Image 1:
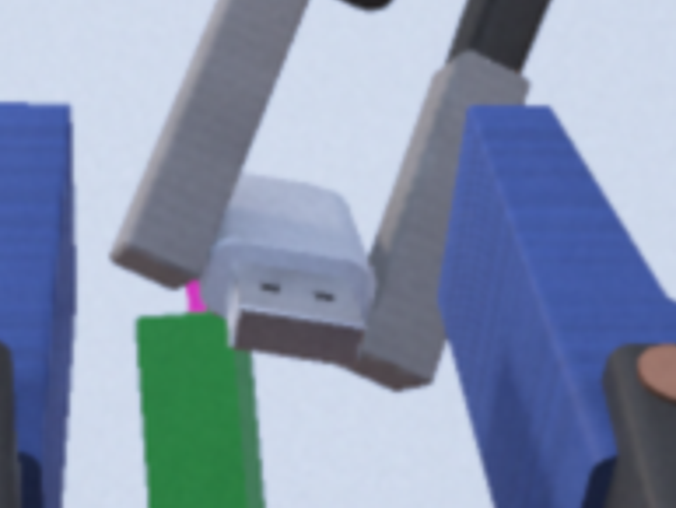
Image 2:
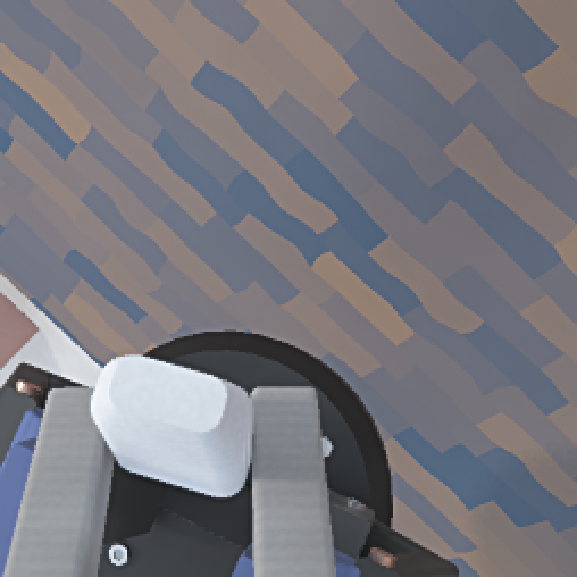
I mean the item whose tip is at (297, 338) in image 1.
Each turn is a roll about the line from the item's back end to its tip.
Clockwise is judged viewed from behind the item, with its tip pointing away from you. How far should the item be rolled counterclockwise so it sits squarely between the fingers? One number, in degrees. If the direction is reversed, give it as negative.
16
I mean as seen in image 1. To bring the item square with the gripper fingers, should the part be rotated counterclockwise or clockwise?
clockwise
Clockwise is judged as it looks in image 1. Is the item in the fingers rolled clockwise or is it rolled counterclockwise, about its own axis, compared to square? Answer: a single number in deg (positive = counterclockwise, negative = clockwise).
16
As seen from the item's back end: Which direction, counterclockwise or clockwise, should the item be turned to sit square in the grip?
counterclockwise
